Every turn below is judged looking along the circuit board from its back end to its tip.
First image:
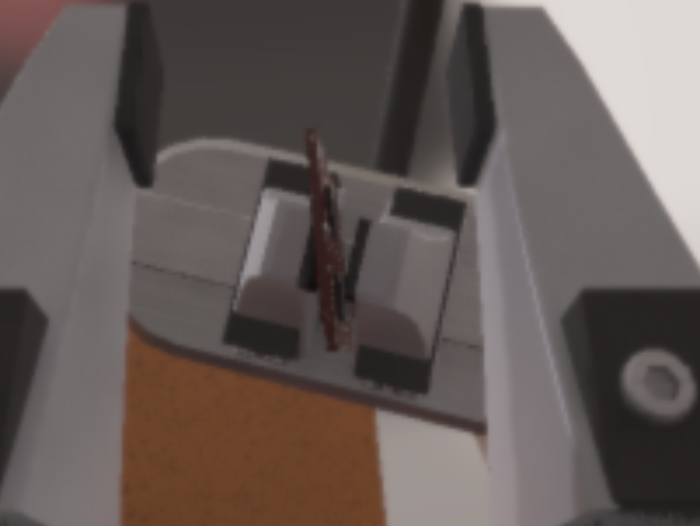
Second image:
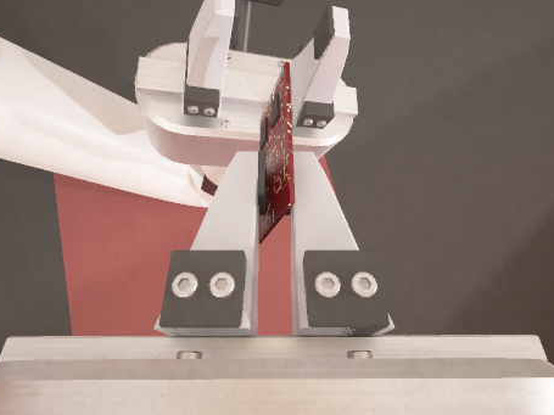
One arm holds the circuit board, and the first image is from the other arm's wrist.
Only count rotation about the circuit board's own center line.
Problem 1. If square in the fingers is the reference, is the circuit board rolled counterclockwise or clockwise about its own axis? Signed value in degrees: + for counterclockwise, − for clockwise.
-19.4
